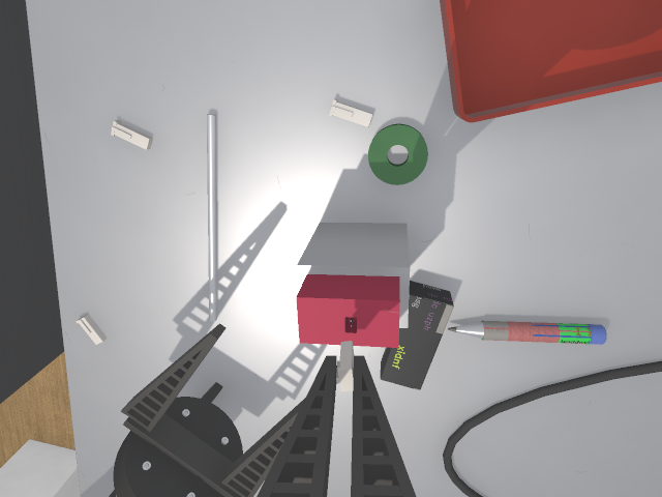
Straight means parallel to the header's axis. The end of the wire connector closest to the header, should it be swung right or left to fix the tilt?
It should be swung right.
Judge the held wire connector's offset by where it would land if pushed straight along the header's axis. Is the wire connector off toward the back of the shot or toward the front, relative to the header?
Toward the back
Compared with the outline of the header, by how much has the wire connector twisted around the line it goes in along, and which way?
Anticlockwise, 6°.
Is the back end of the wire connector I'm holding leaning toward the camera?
Yes.
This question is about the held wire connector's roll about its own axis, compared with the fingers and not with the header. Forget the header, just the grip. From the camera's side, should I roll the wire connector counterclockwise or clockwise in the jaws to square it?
clockwise
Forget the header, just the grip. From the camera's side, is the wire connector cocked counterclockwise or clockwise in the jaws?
counterclockwise
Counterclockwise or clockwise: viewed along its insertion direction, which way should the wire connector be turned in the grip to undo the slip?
It should be turned clockwise in the grip.
